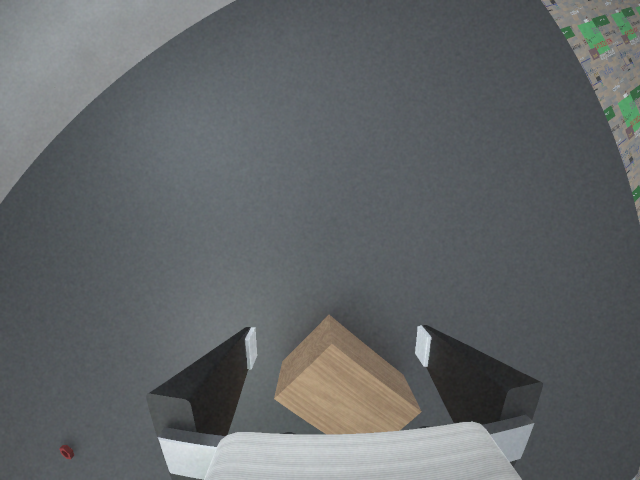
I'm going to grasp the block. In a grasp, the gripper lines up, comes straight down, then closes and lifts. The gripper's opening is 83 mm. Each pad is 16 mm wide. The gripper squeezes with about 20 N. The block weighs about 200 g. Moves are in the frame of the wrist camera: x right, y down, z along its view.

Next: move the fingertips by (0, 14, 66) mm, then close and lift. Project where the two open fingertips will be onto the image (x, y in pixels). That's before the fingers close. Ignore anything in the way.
(275, 332) and (389, 331)

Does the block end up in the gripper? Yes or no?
No

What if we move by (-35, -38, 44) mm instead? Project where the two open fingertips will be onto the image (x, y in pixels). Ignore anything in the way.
(215, 261) and (343, 262)

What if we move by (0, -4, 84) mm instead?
(277, 302) and (385, 302)

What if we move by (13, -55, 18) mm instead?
(284, 234) and (431, 235)

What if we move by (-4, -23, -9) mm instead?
(243, 301) and (416, 300)

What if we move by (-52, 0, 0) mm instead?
(165, 334) and (315, 342)

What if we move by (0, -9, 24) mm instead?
(263, 314) and (405, 313)

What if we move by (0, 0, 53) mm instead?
(271, 317) and (393, 316)

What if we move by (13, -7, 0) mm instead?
(281, 328) and (440, 324)
